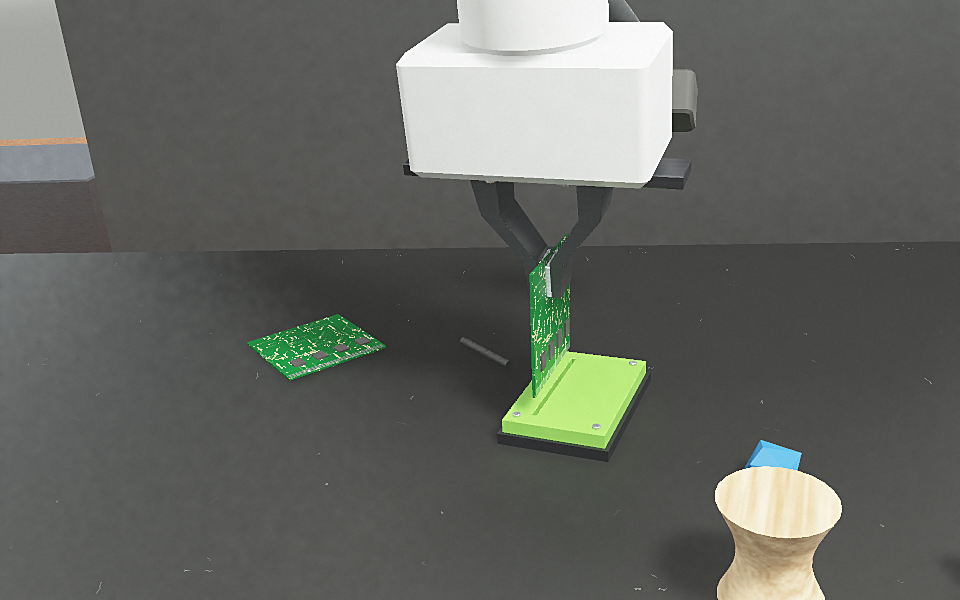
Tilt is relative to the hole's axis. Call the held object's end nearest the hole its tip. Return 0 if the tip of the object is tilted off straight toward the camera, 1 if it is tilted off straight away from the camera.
0
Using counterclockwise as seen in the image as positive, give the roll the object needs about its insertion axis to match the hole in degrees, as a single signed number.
-3
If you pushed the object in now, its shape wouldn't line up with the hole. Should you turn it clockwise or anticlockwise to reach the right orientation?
Turn it clockwise.
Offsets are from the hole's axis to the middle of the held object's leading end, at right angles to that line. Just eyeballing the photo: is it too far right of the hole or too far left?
It's too far left.
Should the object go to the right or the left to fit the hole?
It should go to the right.
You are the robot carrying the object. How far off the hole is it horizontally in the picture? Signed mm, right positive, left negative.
-1.0 mm
